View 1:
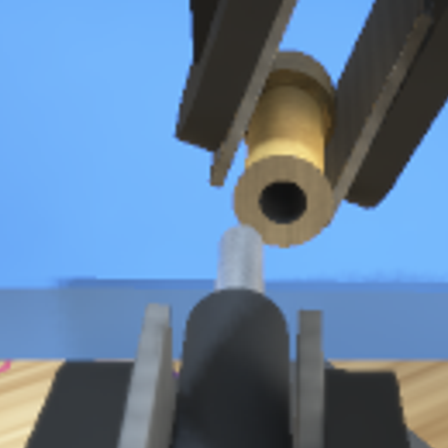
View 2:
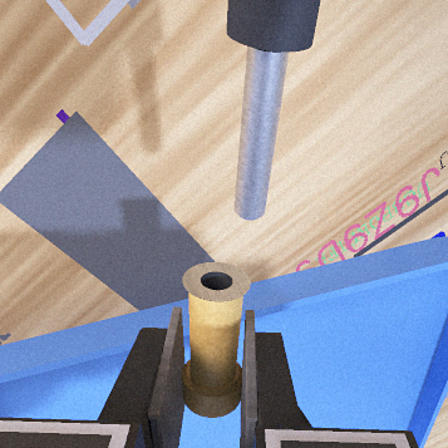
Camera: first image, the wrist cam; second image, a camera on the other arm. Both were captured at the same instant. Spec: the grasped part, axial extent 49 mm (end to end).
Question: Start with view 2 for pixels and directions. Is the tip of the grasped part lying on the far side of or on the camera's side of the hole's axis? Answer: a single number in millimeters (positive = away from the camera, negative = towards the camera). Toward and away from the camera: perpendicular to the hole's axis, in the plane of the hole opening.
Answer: 0.3
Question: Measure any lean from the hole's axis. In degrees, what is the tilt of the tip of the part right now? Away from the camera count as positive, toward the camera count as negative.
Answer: +7°
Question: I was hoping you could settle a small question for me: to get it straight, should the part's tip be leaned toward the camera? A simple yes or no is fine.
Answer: Yes
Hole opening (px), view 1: (283, 202)
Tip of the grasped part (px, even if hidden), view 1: (241, 243)
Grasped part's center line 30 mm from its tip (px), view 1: (232, 416)
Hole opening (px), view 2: (216, 280)
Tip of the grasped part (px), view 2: (248, 214)
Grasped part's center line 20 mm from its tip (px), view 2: (273, 8)
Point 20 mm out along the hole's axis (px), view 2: (223, 126)
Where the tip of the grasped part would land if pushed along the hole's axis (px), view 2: (242, 281)
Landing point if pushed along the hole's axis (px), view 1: (246, 191)
